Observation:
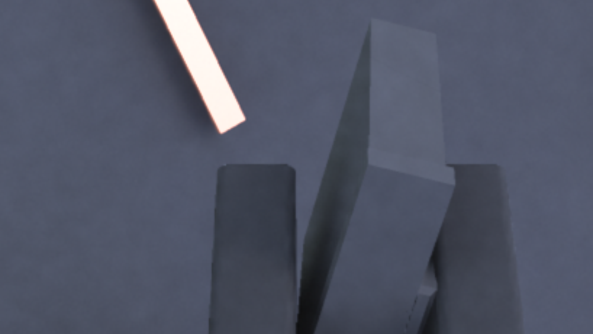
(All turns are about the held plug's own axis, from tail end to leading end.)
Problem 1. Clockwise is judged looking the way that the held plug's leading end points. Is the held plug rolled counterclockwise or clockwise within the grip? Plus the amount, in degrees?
14° clockwise
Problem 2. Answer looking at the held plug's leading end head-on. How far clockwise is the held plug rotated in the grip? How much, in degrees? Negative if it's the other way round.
-14
